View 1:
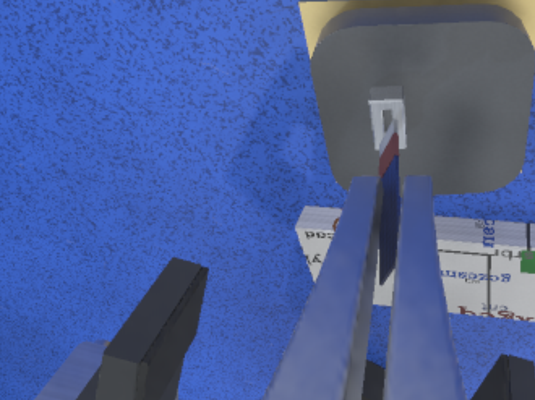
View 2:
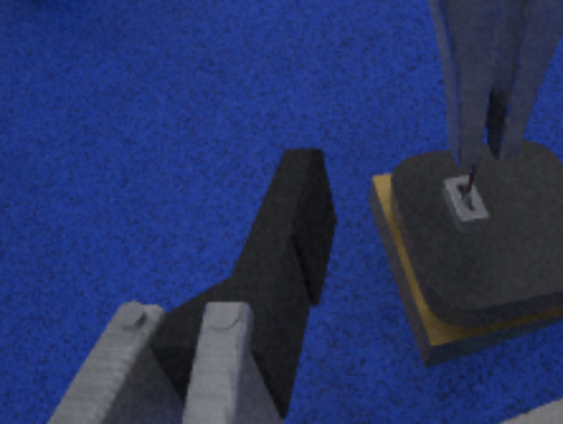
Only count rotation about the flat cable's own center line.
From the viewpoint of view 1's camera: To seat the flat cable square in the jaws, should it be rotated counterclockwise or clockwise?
Counterclockwise
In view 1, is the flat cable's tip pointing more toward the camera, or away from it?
Away
